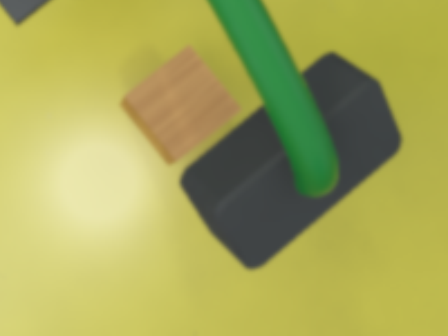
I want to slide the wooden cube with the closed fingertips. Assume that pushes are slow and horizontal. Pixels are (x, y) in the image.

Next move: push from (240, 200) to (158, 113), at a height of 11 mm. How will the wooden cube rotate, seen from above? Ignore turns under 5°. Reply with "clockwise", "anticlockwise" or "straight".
clockwise
